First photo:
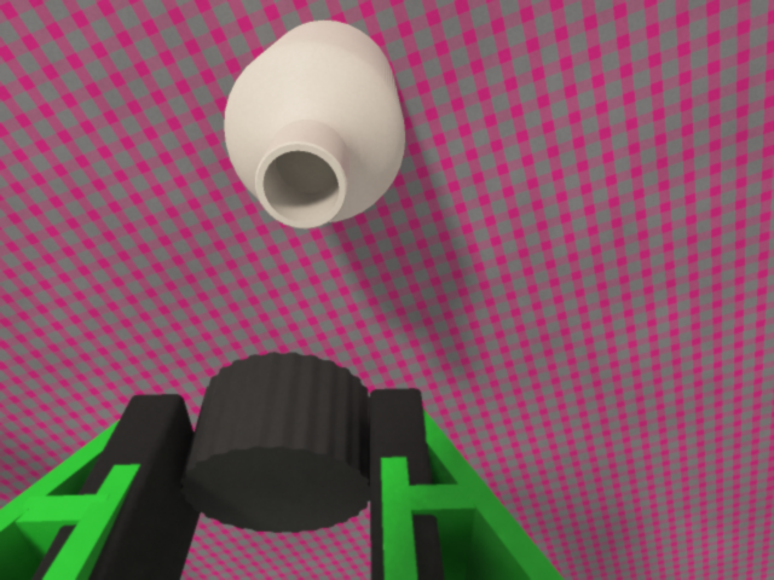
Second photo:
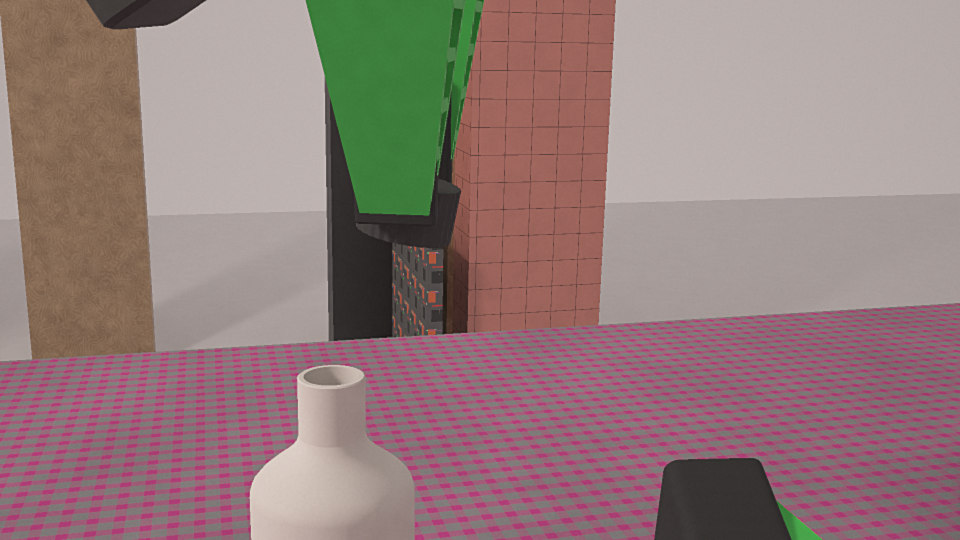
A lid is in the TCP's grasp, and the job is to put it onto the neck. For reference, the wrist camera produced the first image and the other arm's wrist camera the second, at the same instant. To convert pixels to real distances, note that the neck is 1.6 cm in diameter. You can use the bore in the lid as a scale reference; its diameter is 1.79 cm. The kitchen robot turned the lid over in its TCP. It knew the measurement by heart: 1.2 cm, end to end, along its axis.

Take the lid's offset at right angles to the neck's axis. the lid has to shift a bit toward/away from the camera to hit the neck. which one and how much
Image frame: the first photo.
toward, 16.1 mm
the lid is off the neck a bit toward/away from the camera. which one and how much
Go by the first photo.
away, 16.1 mm
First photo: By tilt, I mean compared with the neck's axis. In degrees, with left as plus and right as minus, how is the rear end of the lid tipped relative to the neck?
-3°
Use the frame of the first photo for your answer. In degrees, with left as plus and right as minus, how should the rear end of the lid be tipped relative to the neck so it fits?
+3°
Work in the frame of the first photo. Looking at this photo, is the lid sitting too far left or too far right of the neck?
It's sitting too far right.
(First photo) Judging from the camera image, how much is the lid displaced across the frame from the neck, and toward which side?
5.5 mm toward the right
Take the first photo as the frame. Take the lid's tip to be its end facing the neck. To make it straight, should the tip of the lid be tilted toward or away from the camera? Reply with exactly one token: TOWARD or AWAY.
AWAY
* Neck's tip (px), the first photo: (301, 187)
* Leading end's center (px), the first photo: (289, 404)
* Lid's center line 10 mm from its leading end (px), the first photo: (281, 475)
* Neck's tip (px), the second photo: (331, 375)
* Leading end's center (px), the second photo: (403, 233)
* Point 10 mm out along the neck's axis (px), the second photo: (330, 335)
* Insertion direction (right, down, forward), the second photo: [-0.02, 0.97, 0.24]
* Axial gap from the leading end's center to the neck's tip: 34.9 mm
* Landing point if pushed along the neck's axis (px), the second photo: (402, 378)
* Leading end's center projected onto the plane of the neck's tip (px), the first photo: (313, 272)
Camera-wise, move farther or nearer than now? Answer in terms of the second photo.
Farther
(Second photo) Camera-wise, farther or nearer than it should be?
Nearer
